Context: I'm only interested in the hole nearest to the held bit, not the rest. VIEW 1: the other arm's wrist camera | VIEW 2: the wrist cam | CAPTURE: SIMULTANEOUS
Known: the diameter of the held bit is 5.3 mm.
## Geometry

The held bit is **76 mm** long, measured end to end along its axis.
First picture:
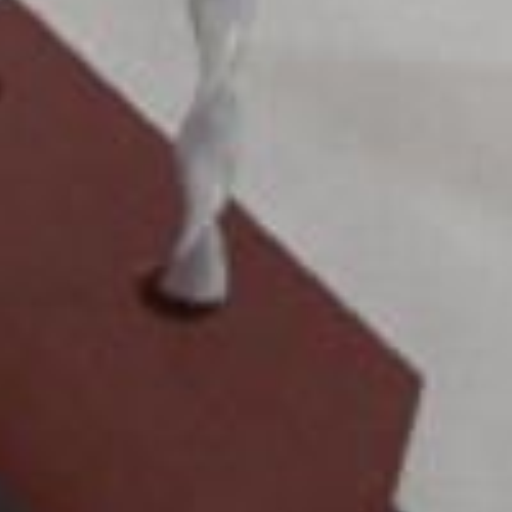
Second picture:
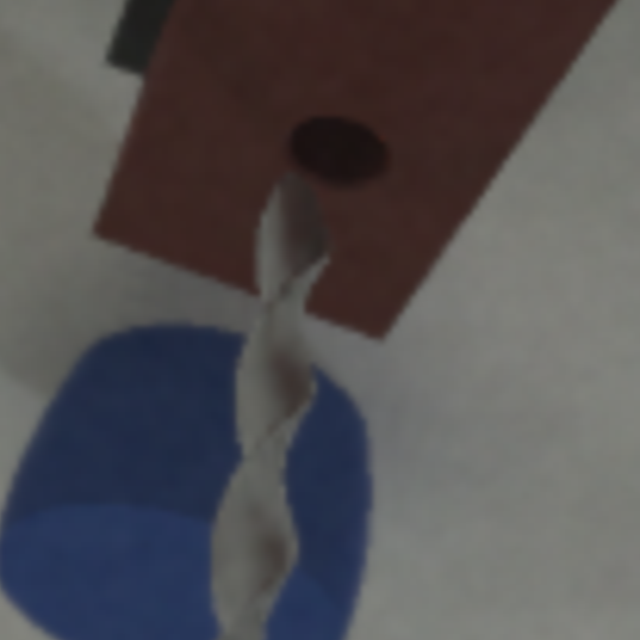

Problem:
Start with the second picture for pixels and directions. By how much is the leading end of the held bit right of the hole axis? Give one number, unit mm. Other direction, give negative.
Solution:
-1.7
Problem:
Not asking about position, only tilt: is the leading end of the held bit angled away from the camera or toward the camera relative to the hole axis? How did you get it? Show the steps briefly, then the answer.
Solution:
If it were straight, the held bit would be seen about 51° from end-on
It's seen about 43° from end-on
Its rear end leans 51 - 43 = 8° toward the camera, so its leading end points away from the camera
So: away
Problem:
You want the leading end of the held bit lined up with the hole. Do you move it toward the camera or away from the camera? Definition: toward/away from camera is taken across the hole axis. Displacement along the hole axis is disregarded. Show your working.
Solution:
The second picture: leading end at x=300, y=198, hole at x=337, y=154
The first picture: leading end at x=193, y=290, hole at x=180, y=287
Let g be the gap along the axis, d the offset away from the second picture's camera, and s the offset to the right in the second picture
s ≈ -1.7 mm
In the second picture it looks 3.7 mm out along the axis: 0.76 g + 0.65 d = 3.7
In the first picture it looks -0.1 mm out along the axis: 0.73 g - 0.4 d + 0.56 s = -0.1
Solving: g = 2.6 mm, d = 2.6 mm
So: toward
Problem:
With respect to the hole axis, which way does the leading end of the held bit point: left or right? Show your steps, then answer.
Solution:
Leading end at x=300, y=198
30 mm back along its center line: x=256, y=531
If it were straight, that would be at x=205, y=557
The difference has a component of 42.8 px right
At about 16.26 px/mm, that's 42.8 / 16.26 = 2.6 mm
Its rear end leans asin(2.6 / 30) = 5° that way, so its leading end points left
So: left
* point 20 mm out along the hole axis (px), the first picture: x=210, y=103
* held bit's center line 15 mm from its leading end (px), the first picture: x=208, y=133
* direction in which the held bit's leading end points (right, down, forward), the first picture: [0.02, 0.69, 0.72]
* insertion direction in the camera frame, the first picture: [-0.01, 0.57, 0.82]
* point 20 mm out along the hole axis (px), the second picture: x=279, y=379
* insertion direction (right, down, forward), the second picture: [0.23, -0.76, 0.61]
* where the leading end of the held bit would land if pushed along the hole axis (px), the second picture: x=308, y=170
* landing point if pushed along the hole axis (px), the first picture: x=189, y=313
